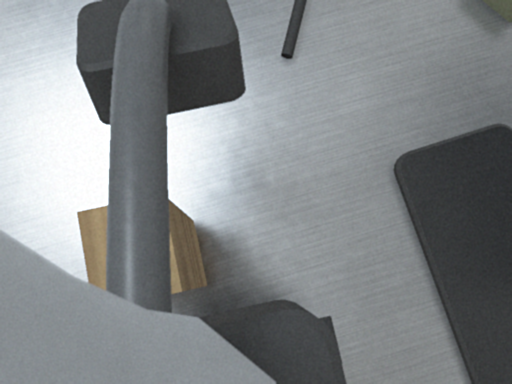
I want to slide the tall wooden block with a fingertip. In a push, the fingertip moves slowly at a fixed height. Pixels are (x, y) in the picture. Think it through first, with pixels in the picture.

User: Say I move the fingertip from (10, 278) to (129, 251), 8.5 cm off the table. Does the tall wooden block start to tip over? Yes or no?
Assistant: Center of mass: (154, 255)
The push is 8.5 cm up, and the edge of the base is 1.5 cm past the center of mass.
Tipping takes table friction over about 0.2, and most tables have more.
Answer: Yes
